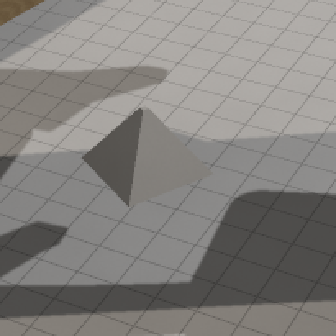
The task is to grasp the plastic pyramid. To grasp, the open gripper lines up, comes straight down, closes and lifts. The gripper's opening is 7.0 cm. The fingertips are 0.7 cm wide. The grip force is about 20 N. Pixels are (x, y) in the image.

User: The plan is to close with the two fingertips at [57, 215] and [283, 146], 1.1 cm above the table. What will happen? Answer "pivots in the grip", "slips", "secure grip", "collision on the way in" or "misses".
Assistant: misses
